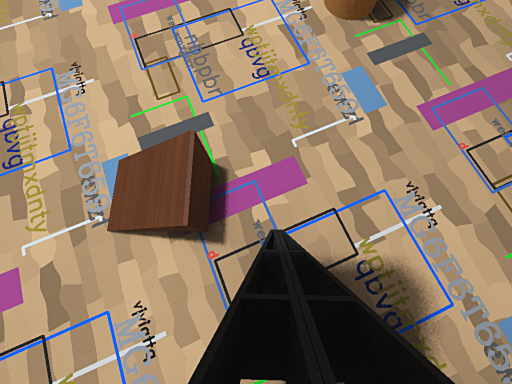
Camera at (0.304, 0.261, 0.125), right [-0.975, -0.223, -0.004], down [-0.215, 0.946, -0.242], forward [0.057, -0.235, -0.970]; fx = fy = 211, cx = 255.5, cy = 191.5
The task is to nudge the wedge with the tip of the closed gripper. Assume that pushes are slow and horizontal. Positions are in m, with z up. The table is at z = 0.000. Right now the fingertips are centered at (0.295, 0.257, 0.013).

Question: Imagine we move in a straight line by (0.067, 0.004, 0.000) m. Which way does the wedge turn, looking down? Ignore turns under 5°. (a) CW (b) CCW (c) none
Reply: a

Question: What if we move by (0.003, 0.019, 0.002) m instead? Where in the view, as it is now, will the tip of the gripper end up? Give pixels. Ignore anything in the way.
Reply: (262, 278)

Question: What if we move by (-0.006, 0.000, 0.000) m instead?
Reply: (288, 243)

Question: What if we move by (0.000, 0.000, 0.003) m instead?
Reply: (276, 241)

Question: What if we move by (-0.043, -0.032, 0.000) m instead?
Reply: (365, 199)
